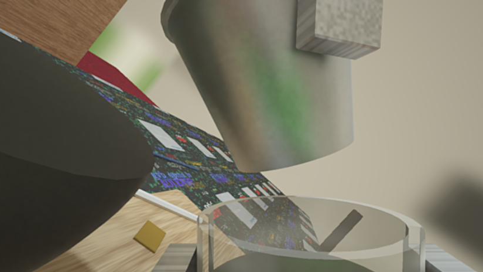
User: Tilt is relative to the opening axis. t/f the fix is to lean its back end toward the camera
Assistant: false
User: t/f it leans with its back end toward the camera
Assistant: true
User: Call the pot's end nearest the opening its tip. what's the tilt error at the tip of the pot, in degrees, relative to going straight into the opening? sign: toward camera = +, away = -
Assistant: -10°
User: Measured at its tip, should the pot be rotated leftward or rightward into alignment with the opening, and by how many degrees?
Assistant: Leftward, 15°
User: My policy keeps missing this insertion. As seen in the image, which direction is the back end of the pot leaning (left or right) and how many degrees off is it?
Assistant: Left, 15 degrees
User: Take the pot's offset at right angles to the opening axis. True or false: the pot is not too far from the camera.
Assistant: False
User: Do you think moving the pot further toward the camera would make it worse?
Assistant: No
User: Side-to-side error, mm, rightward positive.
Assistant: -2.4 mm
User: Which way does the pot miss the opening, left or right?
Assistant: left
